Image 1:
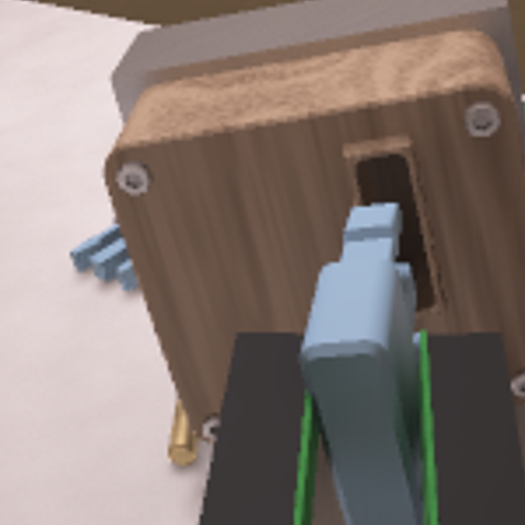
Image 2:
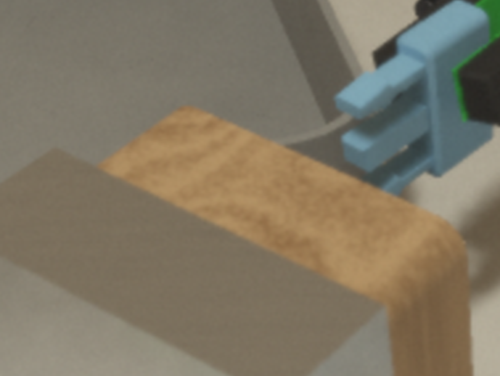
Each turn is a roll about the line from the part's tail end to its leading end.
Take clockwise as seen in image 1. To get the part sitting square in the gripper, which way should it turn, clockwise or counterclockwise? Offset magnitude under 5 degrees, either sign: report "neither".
clockwise

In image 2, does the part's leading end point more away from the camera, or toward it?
toward
